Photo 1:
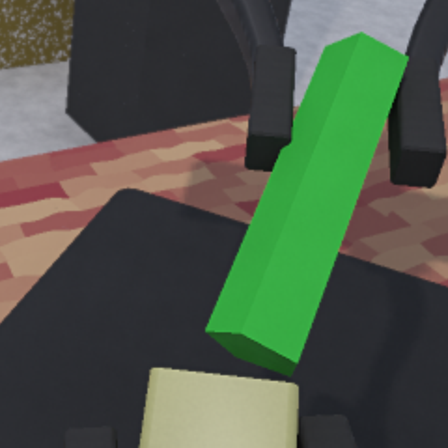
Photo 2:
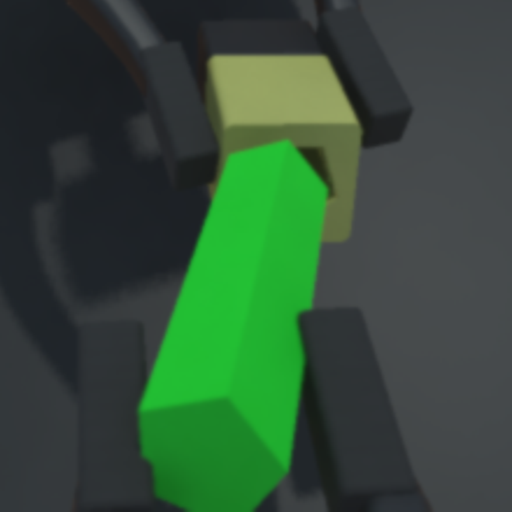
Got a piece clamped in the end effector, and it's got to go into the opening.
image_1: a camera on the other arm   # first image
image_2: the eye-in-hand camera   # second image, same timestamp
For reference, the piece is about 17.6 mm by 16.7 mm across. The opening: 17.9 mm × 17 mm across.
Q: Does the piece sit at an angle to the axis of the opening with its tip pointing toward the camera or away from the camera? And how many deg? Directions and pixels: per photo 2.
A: away, 12°
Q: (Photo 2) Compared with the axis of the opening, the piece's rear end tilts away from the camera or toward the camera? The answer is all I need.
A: toward
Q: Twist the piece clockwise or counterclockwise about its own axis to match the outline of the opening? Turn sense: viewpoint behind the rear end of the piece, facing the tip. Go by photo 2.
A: clockwise
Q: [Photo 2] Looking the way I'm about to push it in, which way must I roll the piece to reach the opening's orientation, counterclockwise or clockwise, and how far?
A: Clockwise, 23°.
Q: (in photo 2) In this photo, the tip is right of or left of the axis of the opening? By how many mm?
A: left, 2.6 mm
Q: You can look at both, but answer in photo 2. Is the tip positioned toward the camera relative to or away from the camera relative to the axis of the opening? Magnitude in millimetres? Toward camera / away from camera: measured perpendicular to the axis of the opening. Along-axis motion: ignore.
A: toward, 6.2 mm
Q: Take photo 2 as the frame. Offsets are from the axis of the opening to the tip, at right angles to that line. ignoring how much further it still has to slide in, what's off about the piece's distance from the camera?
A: it's too close
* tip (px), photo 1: (253, 352)
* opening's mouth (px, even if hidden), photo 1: (225, 400)
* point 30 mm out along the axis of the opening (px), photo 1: (238, 250)
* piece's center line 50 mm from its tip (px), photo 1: (342, 123)
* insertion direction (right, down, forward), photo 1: [-0.16, 0.80, -0.58]
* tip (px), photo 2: (273, 185)
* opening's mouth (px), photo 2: (288, 184)
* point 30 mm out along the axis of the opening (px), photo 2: (325, 298)
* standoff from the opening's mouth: 7.4 mm
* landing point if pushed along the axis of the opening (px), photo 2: (266, 161)
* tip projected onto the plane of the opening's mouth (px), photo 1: (250, 394)
